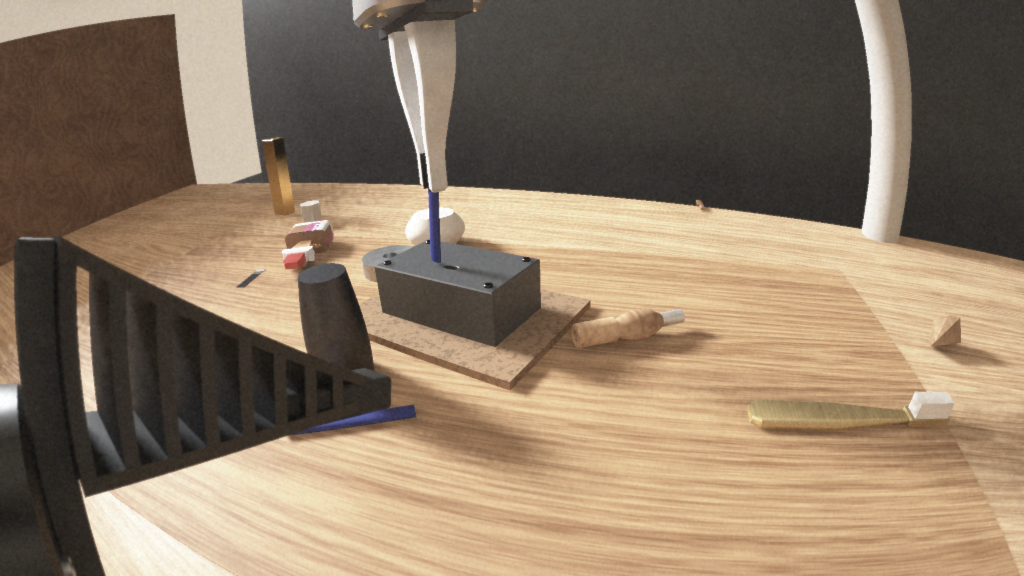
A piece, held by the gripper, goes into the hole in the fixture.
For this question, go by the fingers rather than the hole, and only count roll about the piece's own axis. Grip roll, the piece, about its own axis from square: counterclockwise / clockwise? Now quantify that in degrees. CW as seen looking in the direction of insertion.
Unclear from this view: somewhere between 13° counterclockwise and 45° counterclockwise. I'd look again from closer, or from another side.

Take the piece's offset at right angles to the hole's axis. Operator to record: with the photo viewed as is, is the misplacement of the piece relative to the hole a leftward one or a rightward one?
Leftward

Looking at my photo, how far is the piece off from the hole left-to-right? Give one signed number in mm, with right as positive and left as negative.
-8 mm

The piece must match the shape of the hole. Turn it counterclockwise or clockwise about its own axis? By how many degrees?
Hard to tell from this view: somewhere between 1° counterclockwise and 33° counterclockwise. I'd look again from closer, or from another side.

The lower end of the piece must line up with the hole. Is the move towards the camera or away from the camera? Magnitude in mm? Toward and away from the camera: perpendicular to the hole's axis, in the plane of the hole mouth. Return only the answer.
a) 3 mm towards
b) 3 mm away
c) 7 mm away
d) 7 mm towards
d

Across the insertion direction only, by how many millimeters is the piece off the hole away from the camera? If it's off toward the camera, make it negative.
+7 mm

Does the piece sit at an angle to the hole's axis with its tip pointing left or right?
Left

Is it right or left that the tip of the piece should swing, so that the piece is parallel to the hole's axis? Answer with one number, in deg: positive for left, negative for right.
-4

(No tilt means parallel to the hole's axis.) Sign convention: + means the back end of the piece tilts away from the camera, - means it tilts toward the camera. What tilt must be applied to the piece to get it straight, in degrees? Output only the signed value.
+3
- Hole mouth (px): [451, 267]
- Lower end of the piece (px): [436, 260]
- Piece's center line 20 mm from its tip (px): [434, 226]
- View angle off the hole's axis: 68°
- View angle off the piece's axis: 65°
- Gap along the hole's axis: 2 mm
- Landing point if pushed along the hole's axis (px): [436, 264]
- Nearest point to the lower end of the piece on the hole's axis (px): [451, 263]
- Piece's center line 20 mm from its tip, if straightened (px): [432, 226]
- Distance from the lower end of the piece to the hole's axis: 11 mm
